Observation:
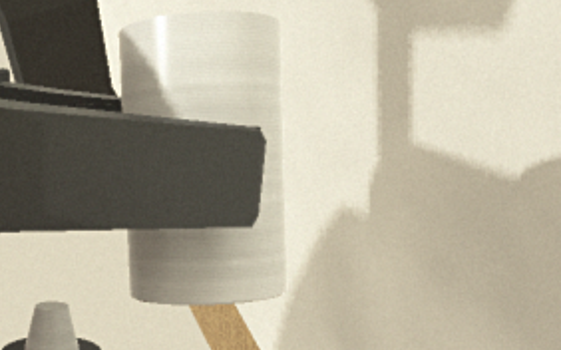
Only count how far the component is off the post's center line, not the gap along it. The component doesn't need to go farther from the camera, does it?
Yes, it does.
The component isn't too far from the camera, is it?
No, it isn't.
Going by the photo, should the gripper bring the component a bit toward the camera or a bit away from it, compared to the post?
A bit away from the camera, 1.6 mm.
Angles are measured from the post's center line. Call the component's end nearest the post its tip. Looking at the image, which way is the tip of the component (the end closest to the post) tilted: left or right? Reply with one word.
right
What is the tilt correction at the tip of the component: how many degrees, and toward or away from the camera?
6.9° away from the camera
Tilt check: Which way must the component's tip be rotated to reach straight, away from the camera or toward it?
The tip must be rotated 6.9° away from the camera.
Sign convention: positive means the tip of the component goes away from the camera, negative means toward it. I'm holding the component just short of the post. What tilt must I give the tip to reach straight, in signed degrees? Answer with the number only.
6.9
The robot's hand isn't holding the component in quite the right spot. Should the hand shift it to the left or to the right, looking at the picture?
It should shift it to the left.
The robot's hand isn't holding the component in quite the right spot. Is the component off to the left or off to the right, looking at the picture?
It's off to the right.
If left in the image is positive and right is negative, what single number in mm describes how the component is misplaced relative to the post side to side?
-21.1 mm
